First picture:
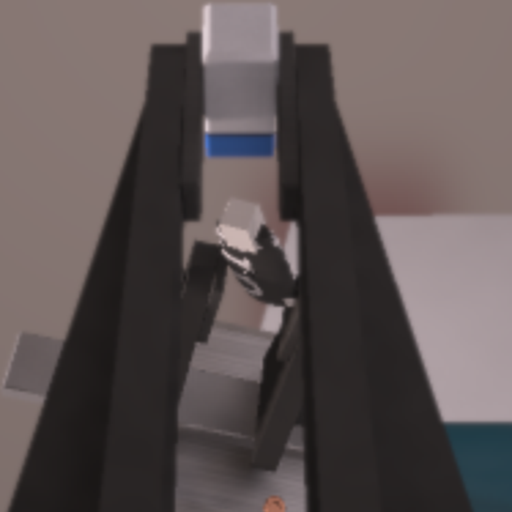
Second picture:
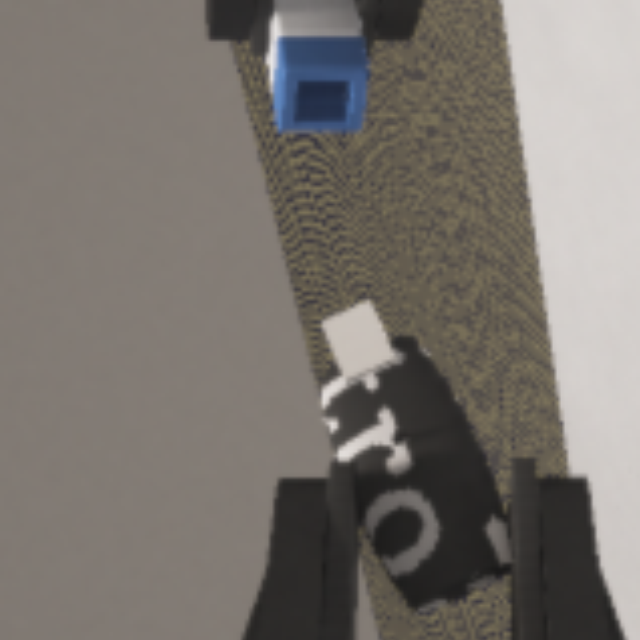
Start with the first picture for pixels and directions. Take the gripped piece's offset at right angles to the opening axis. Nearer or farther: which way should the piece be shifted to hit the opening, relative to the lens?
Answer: Nearer

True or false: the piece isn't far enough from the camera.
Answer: False

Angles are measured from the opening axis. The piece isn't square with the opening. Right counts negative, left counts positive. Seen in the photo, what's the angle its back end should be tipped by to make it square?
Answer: 12°

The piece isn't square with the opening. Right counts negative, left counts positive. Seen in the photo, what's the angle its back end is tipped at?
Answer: -12°

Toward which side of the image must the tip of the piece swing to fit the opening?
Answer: Right
